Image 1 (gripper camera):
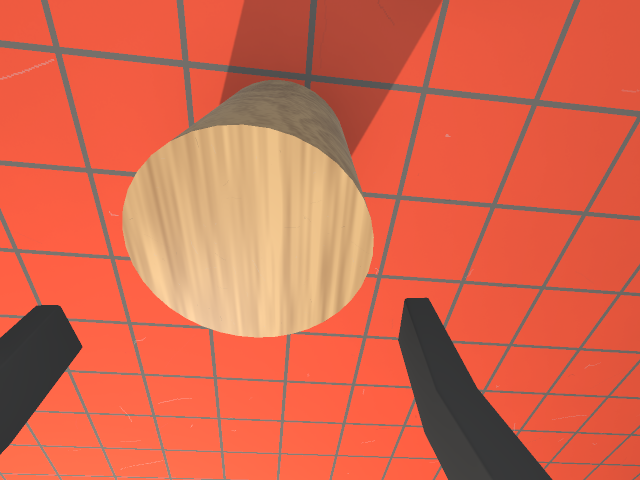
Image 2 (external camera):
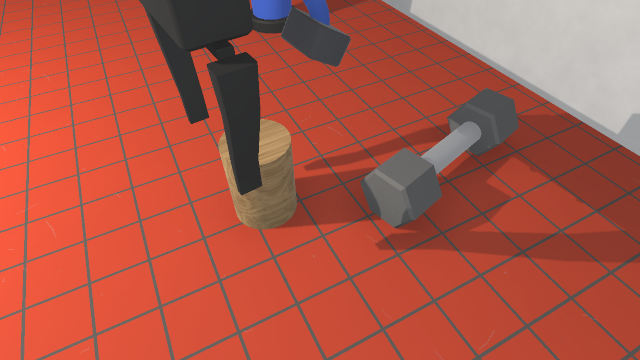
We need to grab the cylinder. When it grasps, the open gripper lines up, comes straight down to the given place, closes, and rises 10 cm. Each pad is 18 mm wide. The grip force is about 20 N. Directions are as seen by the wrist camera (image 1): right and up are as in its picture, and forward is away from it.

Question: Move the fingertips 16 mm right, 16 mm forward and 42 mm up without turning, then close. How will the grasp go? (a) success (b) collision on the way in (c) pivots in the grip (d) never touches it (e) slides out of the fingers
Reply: a
